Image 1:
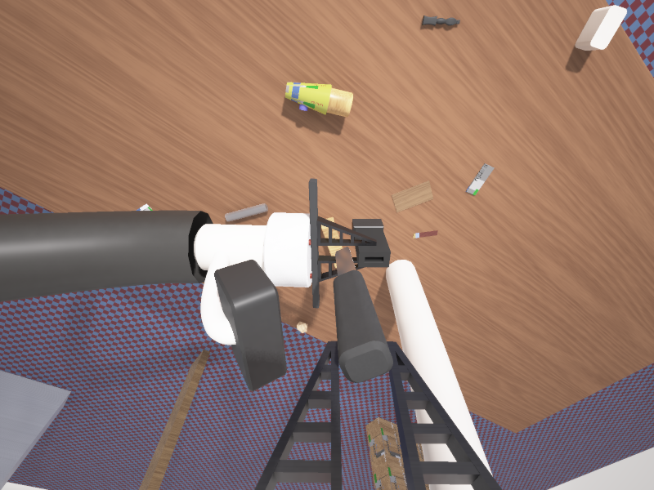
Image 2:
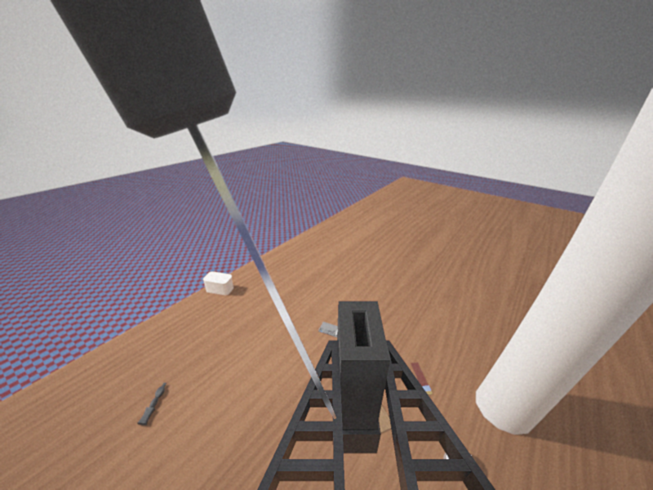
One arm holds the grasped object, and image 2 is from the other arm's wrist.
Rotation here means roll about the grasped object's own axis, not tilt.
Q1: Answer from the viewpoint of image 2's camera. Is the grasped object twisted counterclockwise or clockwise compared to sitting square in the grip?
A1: Counterclockwise
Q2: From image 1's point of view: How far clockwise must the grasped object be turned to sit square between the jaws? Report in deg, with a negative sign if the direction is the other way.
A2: 24
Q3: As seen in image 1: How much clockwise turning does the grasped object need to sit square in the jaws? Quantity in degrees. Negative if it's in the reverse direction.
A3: 24
